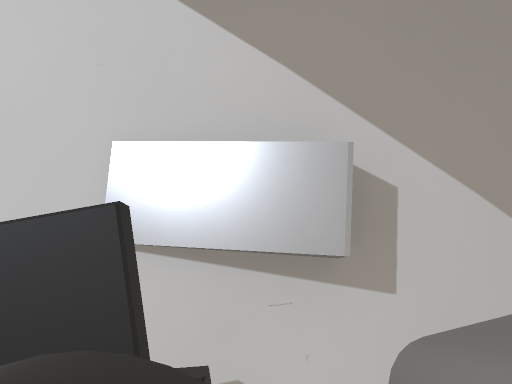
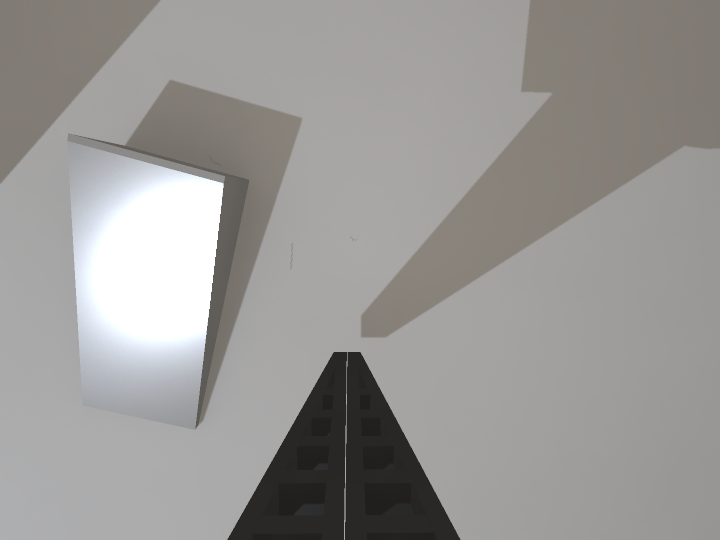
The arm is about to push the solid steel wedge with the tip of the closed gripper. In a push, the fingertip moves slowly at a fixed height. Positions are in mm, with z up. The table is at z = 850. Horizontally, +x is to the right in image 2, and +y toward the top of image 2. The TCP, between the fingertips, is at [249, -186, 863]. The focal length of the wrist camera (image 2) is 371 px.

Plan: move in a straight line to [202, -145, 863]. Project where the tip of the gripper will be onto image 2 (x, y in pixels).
[201, 248]

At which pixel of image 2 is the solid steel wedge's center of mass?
[157, 267]

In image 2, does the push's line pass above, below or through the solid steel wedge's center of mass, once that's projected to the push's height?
Above it

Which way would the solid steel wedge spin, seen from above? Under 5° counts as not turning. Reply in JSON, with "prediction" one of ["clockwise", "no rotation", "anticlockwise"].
{"prediction": "anticlockwise"}

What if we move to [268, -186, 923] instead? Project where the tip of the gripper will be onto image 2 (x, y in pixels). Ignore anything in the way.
[446, 506]

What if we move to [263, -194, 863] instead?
[388, 386]

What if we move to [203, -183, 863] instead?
[212, 359]

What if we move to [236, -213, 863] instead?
[313, 435]
